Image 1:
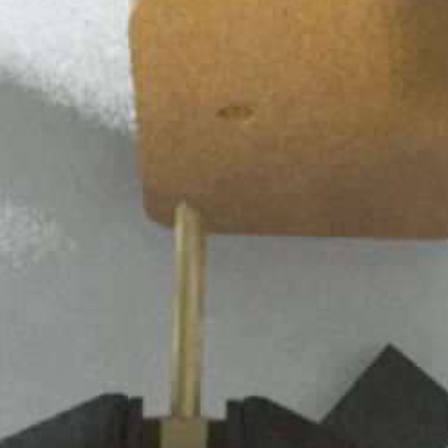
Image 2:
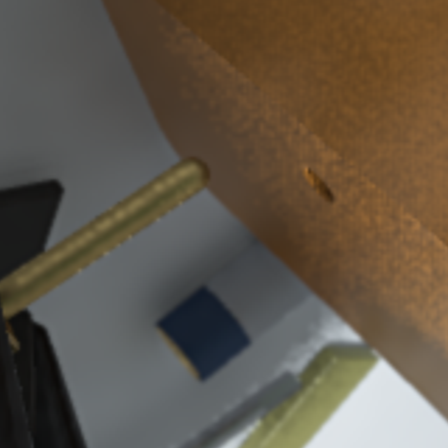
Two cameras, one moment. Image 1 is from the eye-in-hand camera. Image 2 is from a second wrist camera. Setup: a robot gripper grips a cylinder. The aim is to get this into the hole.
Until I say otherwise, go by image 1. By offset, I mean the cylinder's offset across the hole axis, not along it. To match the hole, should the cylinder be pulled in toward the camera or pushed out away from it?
Pulled in
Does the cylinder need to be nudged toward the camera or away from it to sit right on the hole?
Toward it
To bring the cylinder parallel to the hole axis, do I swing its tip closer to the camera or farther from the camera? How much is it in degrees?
farther, 6 degrees
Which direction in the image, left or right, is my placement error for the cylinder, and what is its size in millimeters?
Left, 5.3 mm
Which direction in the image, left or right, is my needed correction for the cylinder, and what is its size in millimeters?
Right, 5.3 mm
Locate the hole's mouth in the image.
(235, 115)
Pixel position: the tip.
(192, 200)
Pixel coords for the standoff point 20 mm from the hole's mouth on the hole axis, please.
(232, 272)
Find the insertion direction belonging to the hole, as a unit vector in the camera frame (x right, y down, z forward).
[0.03, -0.99, 0.16]
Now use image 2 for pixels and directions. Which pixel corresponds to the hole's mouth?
(318, 185)
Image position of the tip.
(206, 165)
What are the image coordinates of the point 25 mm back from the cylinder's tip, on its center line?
(18, 290)
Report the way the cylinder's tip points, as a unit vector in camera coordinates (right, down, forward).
[0.83, -0.56, -0.04]
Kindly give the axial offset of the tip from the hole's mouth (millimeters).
8.1 mm
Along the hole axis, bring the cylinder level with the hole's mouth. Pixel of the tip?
(263, 119)
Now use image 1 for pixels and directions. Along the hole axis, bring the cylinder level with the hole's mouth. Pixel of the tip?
(193, 141)
